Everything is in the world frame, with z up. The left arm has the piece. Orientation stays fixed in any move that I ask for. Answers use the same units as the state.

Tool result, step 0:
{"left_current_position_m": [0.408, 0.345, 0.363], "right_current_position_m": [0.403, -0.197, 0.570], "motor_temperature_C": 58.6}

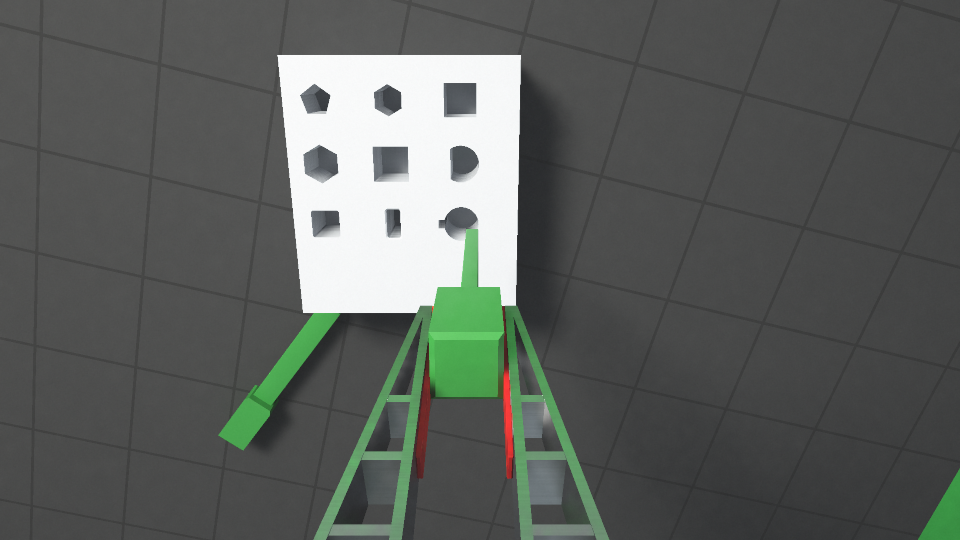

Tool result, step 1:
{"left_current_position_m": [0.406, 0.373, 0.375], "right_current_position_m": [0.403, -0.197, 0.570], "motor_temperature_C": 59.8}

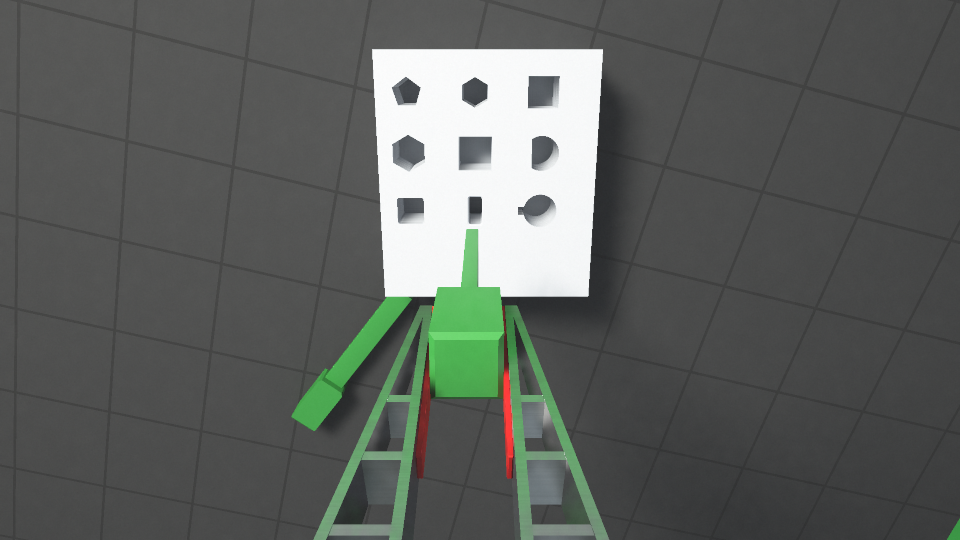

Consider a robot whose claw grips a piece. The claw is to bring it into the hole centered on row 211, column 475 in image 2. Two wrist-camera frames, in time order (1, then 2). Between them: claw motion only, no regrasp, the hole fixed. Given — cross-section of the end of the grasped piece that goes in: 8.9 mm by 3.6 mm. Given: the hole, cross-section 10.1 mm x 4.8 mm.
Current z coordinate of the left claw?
0.375
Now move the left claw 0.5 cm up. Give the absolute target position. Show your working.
Now at [0.406, 0.373, 0.375]
Move by [0.000, 0.000, 0.005]
x: 0.406 + 0.000 = 0.406
y: 0.373 + 0.000 = 0.373
z: 0.375 + 0.005 = 0.380
So: [0.406, 0.373, 0.380]
